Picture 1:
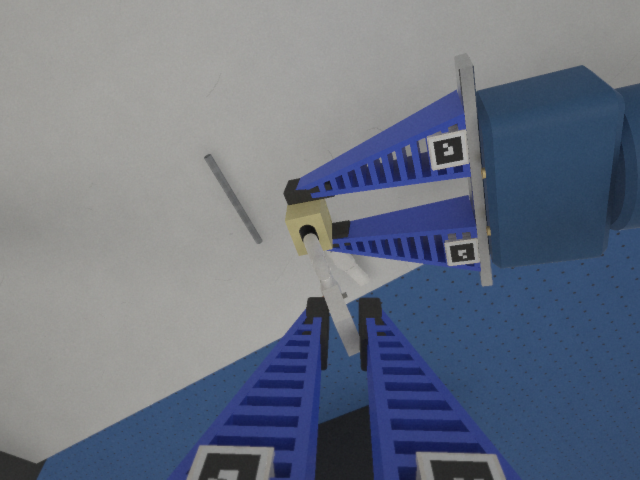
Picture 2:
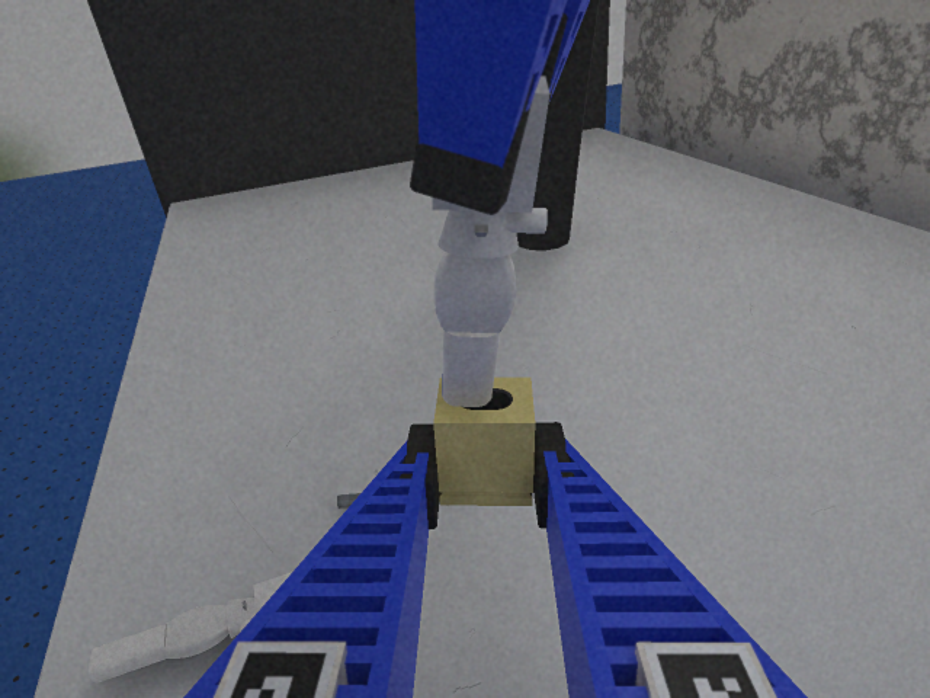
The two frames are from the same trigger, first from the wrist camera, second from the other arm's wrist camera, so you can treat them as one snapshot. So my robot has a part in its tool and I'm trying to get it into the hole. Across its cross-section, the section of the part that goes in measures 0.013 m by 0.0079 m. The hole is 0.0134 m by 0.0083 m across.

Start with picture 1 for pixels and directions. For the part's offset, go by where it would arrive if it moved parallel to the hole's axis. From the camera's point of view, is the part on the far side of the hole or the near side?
The far side

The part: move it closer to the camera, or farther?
Closer

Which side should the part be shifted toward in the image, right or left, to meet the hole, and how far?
Left, 1.8 mm

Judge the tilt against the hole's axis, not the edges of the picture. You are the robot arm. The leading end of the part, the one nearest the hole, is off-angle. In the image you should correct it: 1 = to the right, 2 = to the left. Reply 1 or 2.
1

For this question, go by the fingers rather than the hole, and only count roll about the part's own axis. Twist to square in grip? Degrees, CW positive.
+18.3°

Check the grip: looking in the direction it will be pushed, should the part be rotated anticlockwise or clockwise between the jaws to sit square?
It should be rotated clockwise between the jaws.

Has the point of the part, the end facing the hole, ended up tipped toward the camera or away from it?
Away from it

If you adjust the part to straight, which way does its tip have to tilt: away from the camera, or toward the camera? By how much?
Toward the camera, 10.3 degrees

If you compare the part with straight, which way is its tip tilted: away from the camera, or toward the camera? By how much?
Away from the camera, 10.3 degrees
